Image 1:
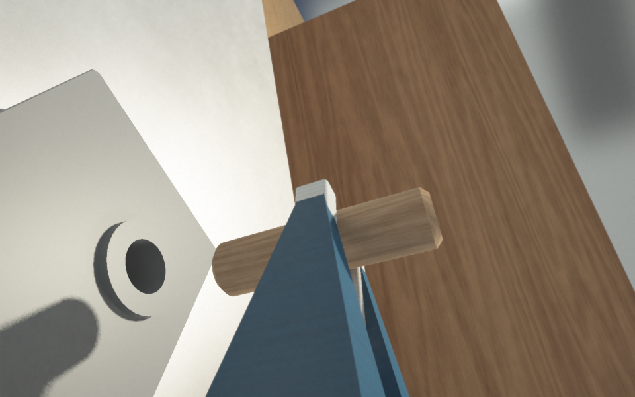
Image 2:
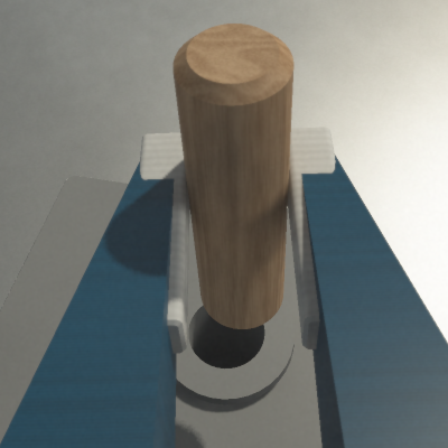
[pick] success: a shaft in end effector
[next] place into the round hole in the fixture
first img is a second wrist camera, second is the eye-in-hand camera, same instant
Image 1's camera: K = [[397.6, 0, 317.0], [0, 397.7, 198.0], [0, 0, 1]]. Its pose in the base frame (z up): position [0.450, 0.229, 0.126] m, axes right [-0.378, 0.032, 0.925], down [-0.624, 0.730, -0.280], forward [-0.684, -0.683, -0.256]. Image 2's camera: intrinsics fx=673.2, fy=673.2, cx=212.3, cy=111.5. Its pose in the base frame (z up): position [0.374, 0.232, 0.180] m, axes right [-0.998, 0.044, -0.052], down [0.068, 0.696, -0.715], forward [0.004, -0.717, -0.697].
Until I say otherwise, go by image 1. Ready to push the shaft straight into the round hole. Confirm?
No. Move the shaft 7.2 mm toward the top of the picture and 1.5 mm further from the camera. Then push it straight in.
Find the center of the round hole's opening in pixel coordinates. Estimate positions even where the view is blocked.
[146, 266]
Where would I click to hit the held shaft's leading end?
[223, 270]
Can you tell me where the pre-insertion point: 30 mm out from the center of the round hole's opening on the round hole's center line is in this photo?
[233, 240]
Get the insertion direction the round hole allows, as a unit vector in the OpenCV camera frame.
[-0.93, 0.28, 0.26]
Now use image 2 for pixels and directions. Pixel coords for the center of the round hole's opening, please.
[226, 331]
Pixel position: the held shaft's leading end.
[242, 295]
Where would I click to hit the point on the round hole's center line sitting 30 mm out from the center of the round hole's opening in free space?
[220, 254]
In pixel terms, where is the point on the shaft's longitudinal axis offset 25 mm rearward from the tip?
[239, 215]
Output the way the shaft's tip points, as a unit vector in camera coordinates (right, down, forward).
[0.05, 0.71, 0.71]
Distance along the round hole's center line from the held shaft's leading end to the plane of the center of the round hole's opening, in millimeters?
25.6 mm
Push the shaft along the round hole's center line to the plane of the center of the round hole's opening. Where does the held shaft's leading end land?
[244, 358]
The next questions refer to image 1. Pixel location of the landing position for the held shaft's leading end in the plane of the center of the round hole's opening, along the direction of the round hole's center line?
[148, 290]
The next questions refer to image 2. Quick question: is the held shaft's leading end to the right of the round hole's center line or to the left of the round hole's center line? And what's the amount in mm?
3.6 mm right
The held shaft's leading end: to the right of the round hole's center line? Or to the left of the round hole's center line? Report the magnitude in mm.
3.6 mm right
